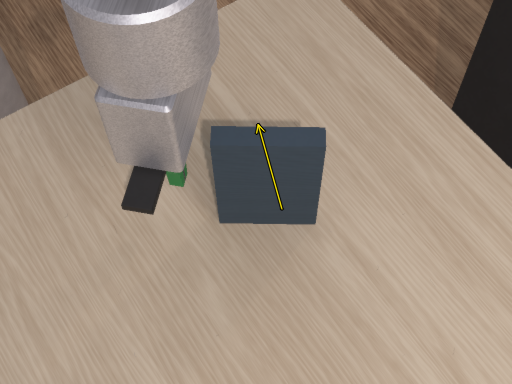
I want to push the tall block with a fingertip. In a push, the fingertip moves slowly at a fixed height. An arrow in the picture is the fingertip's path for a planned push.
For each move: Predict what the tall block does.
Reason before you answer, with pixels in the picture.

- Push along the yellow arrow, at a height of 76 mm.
Center of mass: (267, 179)
Path: (281, 209) to (258, 124)
The push is 76 mm up, and the edge of the base is 8 mm past the center of mass.
Tipping takes table friction over about 0.1, and most tables have more.
Answer: It starts to tip over.
